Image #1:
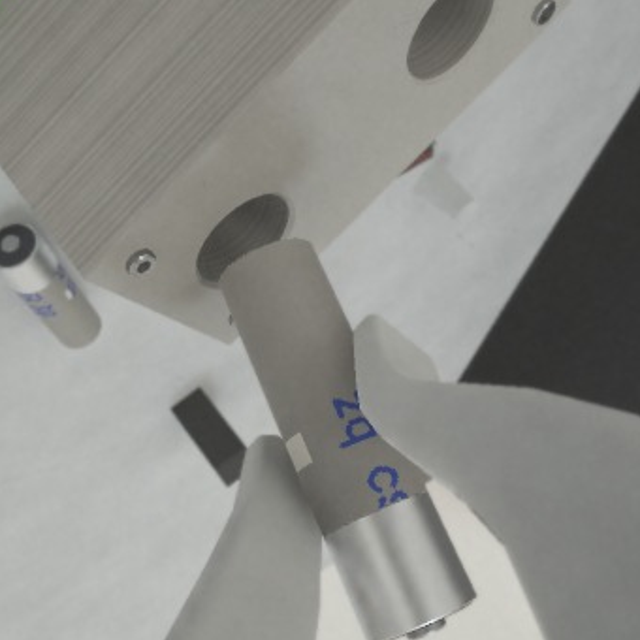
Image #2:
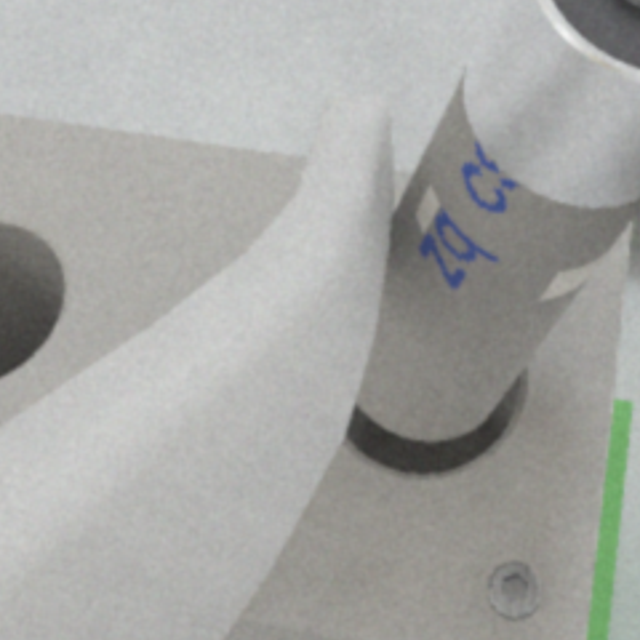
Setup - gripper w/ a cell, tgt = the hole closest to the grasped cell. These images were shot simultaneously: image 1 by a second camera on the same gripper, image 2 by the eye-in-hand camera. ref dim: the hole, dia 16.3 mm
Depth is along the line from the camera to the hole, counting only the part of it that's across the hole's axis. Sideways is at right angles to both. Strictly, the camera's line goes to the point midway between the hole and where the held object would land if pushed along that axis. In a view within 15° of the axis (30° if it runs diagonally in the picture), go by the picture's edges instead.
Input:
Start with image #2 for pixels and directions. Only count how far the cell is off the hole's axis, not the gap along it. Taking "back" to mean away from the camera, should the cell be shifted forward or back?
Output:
back
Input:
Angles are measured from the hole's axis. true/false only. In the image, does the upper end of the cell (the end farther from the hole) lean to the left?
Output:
false
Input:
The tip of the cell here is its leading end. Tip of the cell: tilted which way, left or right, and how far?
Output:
18.3° to the left
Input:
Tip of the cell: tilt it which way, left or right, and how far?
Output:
18.3° to the right
